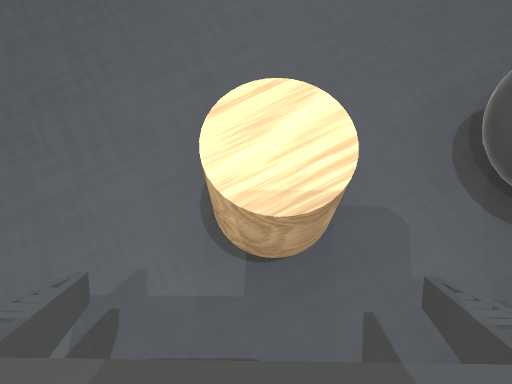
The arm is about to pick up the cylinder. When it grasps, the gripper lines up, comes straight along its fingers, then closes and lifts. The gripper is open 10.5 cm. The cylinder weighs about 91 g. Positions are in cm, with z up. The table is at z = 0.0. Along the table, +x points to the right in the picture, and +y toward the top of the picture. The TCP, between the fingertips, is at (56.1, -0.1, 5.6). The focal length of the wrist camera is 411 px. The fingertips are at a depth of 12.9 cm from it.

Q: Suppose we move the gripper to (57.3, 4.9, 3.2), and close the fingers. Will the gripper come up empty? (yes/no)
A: no
